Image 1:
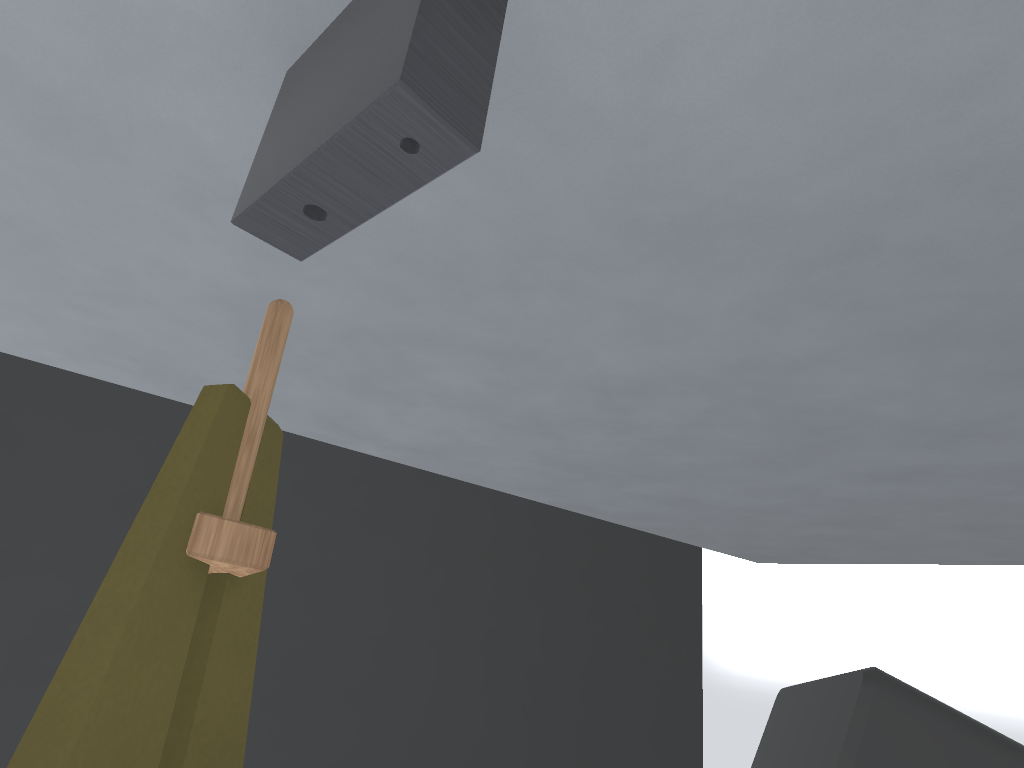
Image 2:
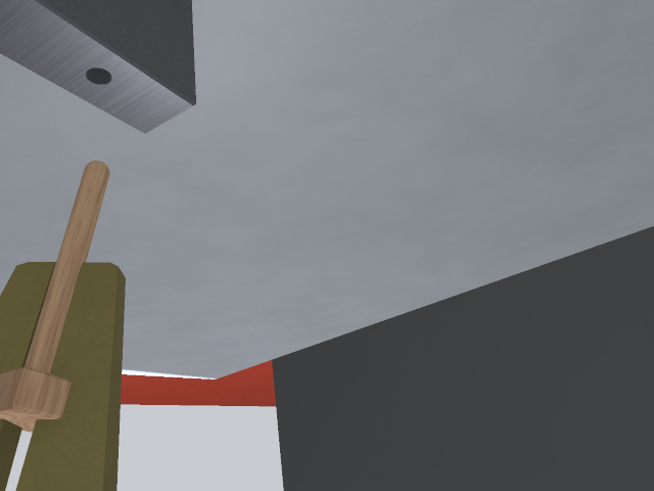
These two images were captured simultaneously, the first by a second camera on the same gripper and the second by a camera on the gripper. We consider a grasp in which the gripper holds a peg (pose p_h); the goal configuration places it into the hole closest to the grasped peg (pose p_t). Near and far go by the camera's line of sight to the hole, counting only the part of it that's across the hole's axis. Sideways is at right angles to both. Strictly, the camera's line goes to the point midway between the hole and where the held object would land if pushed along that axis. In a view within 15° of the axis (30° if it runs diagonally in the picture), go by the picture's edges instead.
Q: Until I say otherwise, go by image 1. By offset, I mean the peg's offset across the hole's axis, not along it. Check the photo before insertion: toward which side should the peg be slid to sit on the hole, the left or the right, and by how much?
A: The right, 0.9 mm
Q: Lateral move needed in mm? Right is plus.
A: 0.9 mm
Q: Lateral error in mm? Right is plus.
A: -0.9 mm
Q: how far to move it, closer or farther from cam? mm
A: closer, 1.2 mm
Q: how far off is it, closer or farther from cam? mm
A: farther, 1.2 mm
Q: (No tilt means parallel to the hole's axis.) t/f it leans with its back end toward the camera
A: true
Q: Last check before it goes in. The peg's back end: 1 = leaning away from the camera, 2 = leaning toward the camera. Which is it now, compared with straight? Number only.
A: 2
